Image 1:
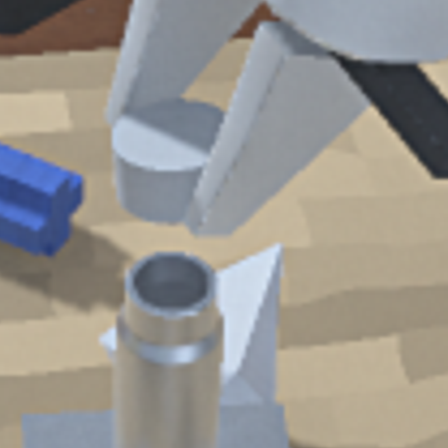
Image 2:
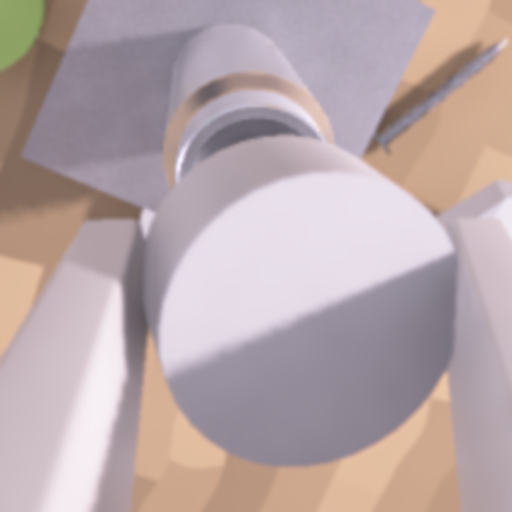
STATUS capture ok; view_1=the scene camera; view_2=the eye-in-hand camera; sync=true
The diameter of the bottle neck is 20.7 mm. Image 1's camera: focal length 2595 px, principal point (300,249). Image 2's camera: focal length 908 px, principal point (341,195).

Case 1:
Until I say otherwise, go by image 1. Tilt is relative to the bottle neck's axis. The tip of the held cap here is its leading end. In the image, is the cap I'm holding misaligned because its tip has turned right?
Yes

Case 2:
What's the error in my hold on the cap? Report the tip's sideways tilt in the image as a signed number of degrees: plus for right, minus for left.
5°

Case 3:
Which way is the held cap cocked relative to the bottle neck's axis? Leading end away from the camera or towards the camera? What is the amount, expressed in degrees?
8 deg towards
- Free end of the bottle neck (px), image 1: (171,282)
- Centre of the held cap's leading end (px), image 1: (178,189)
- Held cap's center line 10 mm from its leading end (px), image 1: (175,151)
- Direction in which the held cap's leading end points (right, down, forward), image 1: [0.03, 0.79, 0.61]
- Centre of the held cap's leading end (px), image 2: (276,267)
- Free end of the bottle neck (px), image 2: (257,183)
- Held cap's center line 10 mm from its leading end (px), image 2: (304,306)
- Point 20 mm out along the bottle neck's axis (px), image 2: (270,232)
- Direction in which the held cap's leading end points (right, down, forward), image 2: [-0.32, -0.27, 0.91]
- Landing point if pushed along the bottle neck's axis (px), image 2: (256,187)
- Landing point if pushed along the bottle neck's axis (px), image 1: (174,281)
